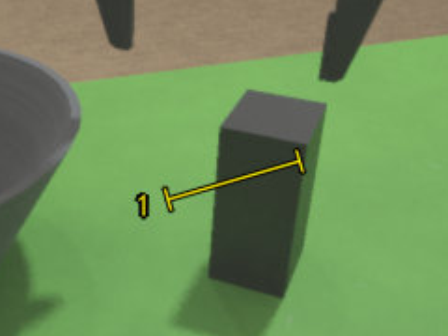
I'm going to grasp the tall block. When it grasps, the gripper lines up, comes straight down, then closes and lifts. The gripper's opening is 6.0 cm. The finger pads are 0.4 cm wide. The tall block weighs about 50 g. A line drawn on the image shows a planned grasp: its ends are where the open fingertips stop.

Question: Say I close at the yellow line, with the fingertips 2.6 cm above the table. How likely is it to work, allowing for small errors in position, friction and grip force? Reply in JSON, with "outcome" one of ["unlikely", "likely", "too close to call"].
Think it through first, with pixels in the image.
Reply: Open fingertips: [168, 199] and [299, 161]
Way in: clear.
The fingers overlap it by 3.6 cm from their tips.
They meet a corner or a slope.
That's too steep for friction to hold.
Answer: {"outcome": "unlikely"}
